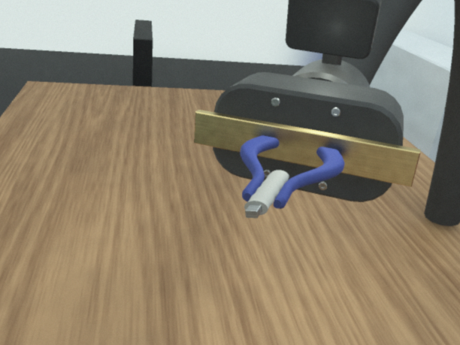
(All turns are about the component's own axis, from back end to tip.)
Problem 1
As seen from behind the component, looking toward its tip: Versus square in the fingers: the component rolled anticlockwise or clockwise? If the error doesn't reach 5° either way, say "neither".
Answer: Clockwise
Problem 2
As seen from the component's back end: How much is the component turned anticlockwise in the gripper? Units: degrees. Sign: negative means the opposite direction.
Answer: -12
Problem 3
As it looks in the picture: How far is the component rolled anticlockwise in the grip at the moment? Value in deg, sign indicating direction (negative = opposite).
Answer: 12
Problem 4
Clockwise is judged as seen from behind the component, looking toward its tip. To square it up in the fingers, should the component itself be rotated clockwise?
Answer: No
